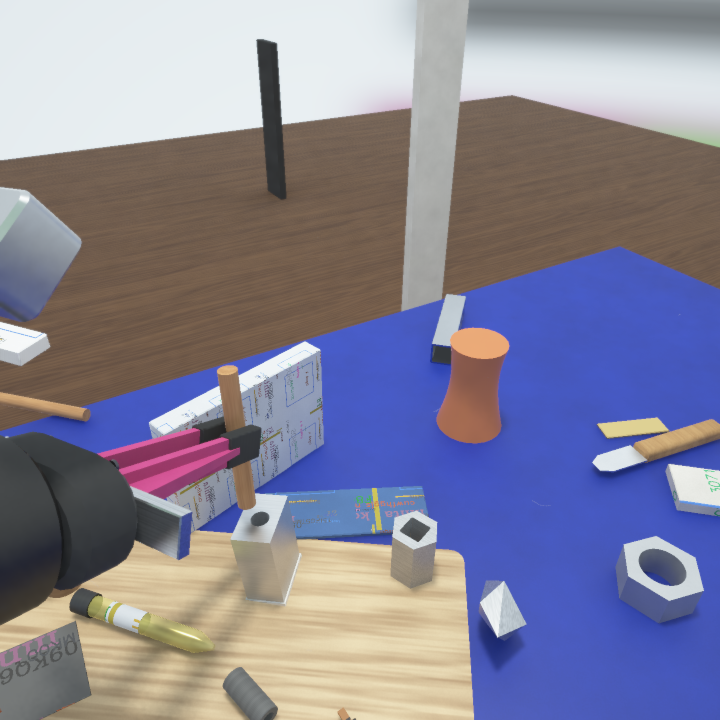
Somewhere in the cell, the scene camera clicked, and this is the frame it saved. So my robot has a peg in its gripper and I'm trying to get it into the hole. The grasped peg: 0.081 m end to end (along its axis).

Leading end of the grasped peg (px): (247, 503)
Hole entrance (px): (259, 518)
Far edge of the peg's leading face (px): (245, 498)
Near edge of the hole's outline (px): (261, 525)
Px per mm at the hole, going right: 1.9
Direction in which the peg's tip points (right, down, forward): [0.03, 0.88, 0.47]
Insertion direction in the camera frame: [0.08, 0.84, 0.54]
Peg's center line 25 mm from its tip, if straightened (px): (238, 469)
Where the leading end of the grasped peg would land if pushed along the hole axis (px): (250, 515)
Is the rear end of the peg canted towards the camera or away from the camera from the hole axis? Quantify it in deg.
4° away
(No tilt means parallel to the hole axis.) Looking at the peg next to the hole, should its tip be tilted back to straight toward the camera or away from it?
Its tip should be tilted back away from the camera.
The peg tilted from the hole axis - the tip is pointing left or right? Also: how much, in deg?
4° left
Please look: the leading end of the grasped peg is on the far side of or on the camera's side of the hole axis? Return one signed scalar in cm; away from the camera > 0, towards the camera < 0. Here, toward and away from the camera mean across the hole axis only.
0.44
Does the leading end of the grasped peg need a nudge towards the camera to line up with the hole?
Yes
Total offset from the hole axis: 0.64 cm
